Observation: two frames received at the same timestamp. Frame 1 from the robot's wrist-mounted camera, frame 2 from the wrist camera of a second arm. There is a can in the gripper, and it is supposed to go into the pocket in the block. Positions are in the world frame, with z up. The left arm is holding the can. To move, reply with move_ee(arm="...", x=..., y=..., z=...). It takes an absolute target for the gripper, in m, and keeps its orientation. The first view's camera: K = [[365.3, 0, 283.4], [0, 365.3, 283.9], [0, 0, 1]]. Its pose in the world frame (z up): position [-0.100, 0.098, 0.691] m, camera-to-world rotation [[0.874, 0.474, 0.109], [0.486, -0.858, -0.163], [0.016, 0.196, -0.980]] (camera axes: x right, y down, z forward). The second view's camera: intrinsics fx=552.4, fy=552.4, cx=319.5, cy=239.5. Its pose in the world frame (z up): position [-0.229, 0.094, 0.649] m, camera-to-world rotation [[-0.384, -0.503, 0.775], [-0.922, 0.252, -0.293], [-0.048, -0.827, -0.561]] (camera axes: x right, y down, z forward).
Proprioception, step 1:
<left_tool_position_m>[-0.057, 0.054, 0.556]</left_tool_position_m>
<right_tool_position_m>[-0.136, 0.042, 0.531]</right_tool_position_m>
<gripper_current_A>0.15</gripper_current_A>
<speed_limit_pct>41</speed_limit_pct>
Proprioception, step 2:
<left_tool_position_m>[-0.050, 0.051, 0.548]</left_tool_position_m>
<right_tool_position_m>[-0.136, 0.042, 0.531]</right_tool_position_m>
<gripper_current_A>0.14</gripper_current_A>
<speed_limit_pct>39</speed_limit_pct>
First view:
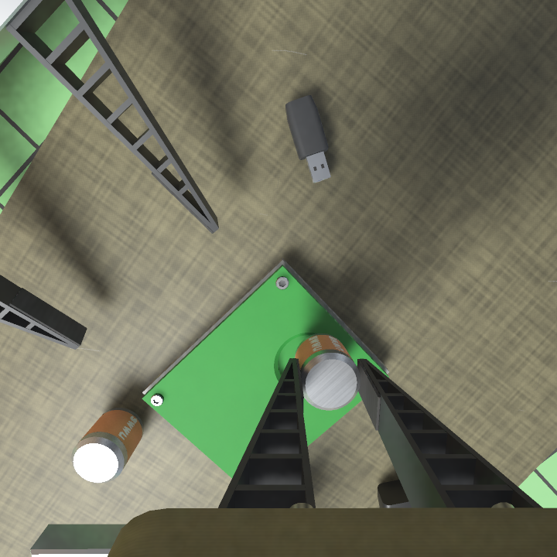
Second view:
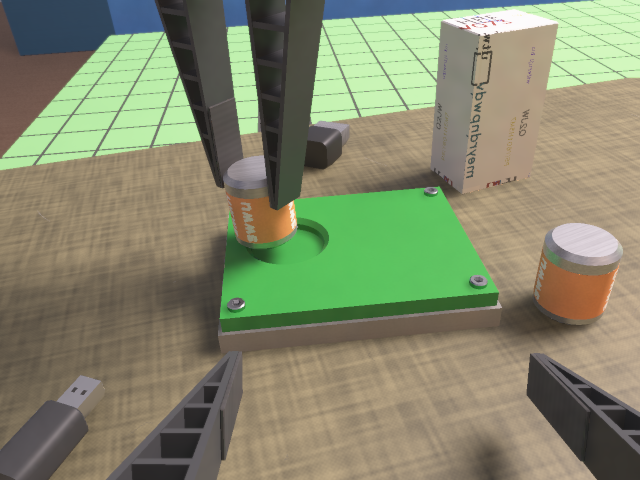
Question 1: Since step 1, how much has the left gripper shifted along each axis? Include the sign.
[0.007, -0.003, -0.008]
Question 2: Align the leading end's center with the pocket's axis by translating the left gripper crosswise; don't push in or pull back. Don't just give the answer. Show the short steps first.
Now at [-0.050, 0.051, 0.548]
Move by [-0.001, -0.008, 0.000]
x: -0.050 - 0.001 = -0.051
y: 0.051 - 0.008 = 0.043
z: 0.548 + 0.000 = 0.548
=> move_ee(arm="left", x=-0.051, y=0.043, z=0.548)
